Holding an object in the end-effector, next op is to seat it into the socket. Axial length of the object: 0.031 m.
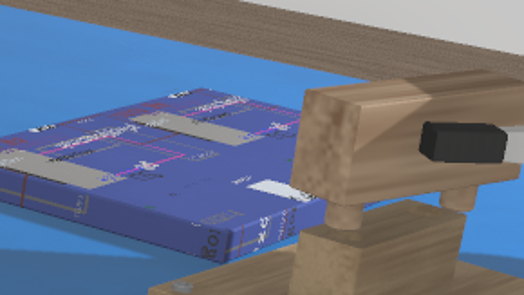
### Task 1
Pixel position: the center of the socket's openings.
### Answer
(386, 222)

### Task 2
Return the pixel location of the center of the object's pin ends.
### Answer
(400, 217)

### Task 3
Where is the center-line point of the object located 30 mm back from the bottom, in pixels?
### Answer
(423, 89)

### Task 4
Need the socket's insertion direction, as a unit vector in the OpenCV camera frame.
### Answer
[-0.10, 0.92, 0.37]

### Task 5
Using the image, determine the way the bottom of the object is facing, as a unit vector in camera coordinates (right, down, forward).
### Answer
[-0.07, 0.92, 0.39]

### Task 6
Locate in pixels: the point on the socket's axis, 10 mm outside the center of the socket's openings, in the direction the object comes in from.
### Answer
(394, 181)

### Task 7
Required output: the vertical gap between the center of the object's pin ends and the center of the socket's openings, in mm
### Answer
2.7 mm

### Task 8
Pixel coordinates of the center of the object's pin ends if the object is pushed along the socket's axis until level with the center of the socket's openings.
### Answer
(397, 228)

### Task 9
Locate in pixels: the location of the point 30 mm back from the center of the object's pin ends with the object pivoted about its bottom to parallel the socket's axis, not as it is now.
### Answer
(427, 89)

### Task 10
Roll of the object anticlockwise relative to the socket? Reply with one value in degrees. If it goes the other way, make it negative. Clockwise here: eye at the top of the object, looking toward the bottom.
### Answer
-14

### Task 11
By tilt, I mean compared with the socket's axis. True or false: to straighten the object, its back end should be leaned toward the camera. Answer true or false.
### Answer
false

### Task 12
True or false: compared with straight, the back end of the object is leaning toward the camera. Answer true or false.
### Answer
true

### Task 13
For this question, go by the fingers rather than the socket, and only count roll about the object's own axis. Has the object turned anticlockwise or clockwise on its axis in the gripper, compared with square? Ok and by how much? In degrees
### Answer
Anticlockwise, 26 degrees

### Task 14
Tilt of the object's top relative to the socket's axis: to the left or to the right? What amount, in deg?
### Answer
Left, 1 degree
